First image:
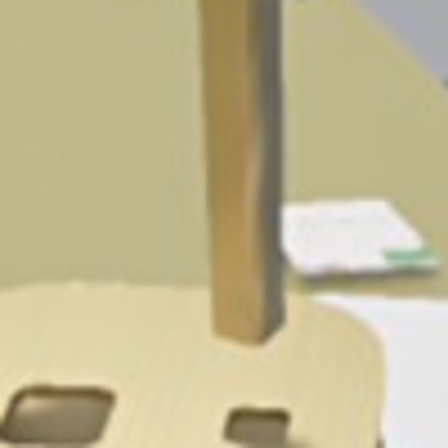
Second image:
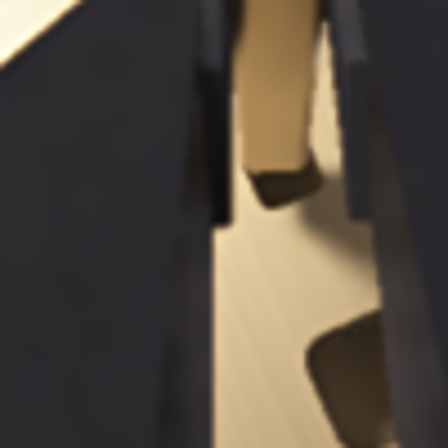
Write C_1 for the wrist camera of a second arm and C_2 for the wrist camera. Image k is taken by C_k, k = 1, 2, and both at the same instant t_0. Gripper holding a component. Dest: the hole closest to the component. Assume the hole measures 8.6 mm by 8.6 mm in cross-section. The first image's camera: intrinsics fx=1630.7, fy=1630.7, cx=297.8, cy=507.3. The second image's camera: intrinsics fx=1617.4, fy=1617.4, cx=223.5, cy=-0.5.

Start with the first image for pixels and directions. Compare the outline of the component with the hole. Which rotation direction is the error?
Clockwise

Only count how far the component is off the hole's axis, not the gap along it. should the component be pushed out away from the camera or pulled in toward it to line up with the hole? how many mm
pulled in toward the camera, 1 mm

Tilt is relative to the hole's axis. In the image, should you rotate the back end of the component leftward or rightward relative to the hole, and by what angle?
Leftward, 2°
